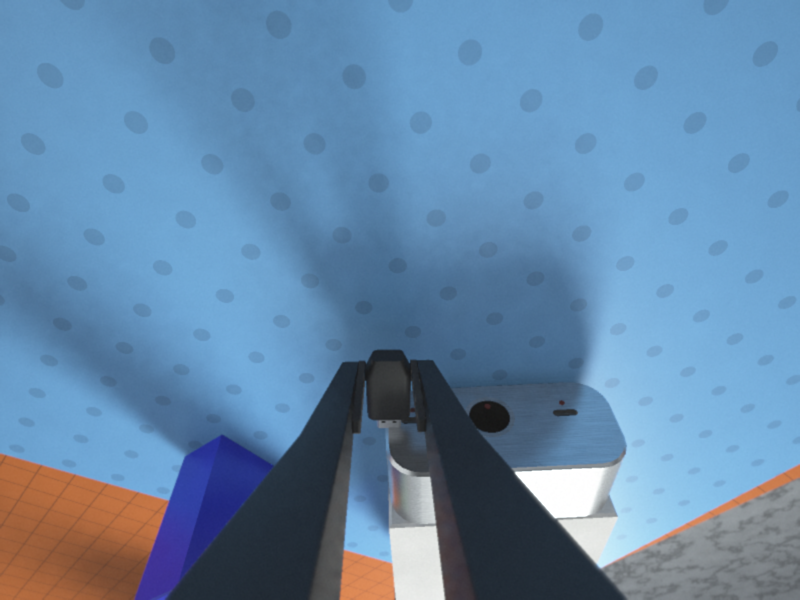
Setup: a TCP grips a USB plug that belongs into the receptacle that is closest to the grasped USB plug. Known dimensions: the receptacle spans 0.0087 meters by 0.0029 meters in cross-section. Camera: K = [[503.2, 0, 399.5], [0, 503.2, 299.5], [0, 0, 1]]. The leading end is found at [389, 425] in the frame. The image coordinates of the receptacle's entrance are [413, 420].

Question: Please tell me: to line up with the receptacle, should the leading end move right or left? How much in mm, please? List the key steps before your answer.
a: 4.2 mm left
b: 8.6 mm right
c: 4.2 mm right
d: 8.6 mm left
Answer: Leading end at [389, 425], receptacle at [413, 420]
Gap along the axis ≈ 0.3 mm
Pushed straight in, it lands at [389, 425]
Its miss has a component of 24.8 px left
Scale that way ≈ 2.9 px/mm
Offset = 24.8 / 2.9 = 8.6 mm
Final answer: b
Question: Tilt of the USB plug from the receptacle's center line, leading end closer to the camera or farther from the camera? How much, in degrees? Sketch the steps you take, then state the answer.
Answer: Leading end at [389, 425]
30 mm back along its center line: [387, 362]
If it were straight, that would be at [384, 363]
The difference has a component of 0.5 px farther from the camera
At about 2.34 px/mm, that's 0.5 / 2.34 = 0.2 mm
Its tail end leans asin(0.2 / 30) = 0° that way
Final answer: 0°
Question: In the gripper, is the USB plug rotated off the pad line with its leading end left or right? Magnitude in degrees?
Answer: 0°
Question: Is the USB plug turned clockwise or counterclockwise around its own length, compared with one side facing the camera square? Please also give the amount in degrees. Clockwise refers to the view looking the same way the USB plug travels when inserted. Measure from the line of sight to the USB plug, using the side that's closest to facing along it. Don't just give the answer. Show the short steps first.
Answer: Across its leading end, its midline runs from [377, 425] to [400, 424]
Square to the camera, that would run from [377, 425] to [400, 424]
So it's rolled about 0°
Final answer: 0°
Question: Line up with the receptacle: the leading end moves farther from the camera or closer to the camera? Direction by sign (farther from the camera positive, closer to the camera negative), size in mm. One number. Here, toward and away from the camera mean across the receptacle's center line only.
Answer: 1.9
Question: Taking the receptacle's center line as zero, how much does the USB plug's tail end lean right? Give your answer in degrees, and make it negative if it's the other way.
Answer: 2
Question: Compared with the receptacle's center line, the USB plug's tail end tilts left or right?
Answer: right
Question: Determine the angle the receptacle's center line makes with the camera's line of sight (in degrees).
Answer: 38°
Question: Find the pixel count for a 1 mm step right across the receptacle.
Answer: 2.9
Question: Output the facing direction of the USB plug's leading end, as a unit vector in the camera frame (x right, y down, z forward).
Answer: [0.00, 0.79, 0.61]
